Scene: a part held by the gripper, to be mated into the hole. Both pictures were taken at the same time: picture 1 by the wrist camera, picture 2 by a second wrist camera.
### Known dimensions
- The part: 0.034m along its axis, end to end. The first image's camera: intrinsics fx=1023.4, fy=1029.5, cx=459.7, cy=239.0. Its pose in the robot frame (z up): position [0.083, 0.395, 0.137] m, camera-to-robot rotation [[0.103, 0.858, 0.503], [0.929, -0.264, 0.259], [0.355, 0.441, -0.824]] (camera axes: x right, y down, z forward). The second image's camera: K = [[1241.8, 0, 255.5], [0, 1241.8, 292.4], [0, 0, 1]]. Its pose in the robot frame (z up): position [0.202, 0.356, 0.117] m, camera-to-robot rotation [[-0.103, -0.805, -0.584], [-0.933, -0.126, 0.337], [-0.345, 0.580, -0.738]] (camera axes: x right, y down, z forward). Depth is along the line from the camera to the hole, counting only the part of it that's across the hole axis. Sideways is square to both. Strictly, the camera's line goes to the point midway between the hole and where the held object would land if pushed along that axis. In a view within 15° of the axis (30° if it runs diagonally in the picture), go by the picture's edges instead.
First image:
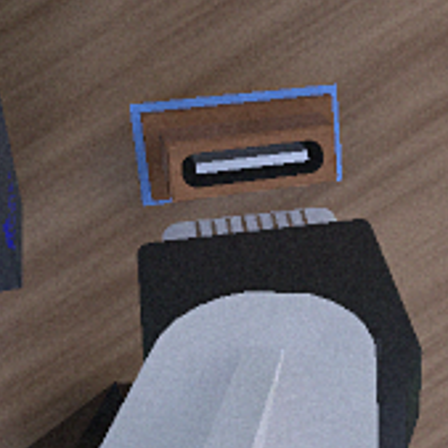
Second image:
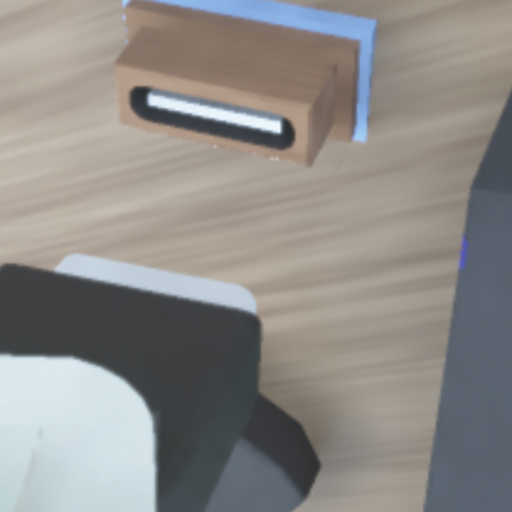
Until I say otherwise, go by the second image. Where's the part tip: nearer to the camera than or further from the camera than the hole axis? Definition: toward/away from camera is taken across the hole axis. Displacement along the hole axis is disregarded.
nearer

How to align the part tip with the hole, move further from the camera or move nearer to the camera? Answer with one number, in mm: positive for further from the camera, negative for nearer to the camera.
2

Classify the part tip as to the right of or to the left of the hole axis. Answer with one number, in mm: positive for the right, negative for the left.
4

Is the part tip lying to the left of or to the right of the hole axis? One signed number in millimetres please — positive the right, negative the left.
4

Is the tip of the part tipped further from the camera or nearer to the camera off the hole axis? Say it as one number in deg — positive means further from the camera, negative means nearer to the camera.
13

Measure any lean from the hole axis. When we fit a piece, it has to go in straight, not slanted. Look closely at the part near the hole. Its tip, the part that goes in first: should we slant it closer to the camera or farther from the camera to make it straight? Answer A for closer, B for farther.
A
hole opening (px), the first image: (254, 163)
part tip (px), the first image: (250, 231)
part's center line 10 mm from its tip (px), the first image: (262, 283)
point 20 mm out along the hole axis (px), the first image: (285, 209)
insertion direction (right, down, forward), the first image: [-0.36, -0.33, 0.87]
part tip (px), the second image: (157, 288)
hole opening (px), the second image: (210, 117)
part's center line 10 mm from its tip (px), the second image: (117, 349)
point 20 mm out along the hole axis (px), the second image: (132, 239)
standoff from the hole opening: 25 mm
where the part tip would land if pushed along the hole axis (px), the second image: (254, 126)
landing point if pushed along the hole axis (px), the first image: (216, 168)

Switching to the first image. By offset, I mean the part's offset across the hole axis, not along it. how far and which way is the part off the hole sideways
4 mm left
